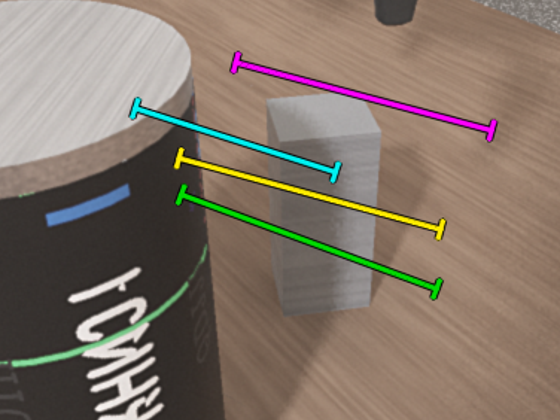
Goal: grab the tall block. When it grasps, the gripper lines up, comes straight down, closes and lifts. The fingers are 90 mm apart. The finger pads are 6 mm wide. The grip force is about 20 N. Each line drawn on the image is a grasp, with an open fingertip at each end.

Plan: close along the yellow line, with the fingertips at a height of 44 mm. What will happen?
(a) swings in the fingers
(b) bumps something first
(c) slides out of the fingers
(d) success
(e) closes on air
c
